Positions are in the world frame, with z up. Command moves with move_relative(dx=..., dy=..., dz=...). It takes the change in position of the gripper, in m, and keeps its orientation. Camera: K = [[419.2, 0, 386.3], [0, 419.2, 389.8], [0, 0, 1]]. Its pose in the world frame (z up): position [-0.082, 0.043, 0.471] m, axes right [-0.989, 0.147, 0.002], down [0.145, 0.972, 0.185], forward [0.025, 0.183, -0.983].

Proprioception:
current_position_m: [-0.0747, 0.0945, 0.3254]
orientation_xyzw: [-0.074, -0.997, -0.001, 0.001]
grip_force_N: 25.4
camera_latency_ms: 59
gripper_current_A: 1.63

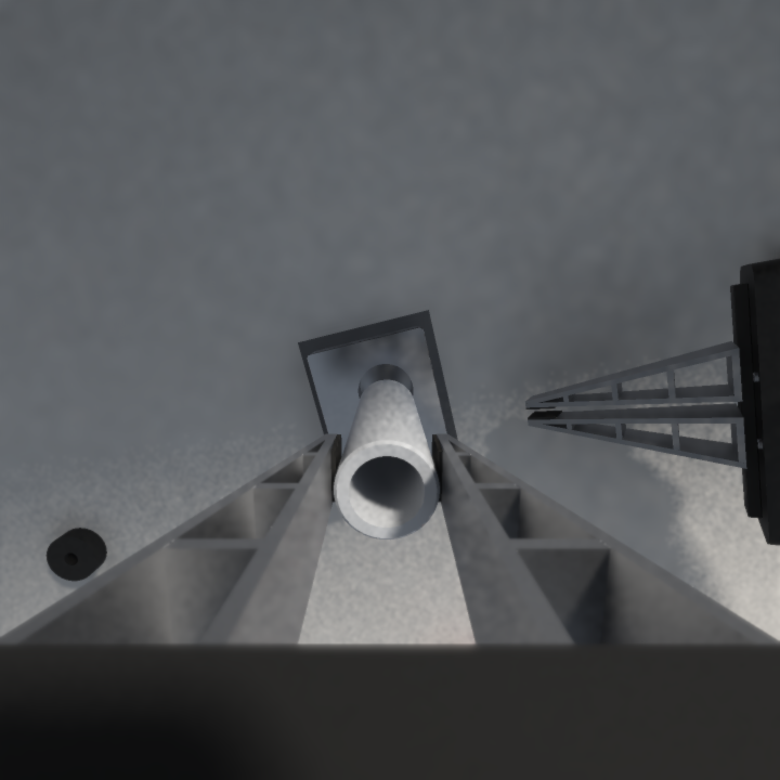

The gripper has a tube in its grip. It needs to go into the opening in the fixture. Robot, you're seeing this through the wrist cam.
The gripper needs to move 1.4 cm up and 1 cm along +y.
move_relative(dx=0.0000, dy=0.0100, dz=0.0140)
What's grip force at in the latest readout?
25.4 N
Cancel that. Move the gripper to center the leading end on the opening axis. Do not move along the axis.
move_relative(dx=0.0003, dy=-0.0016, dz=0.0000)
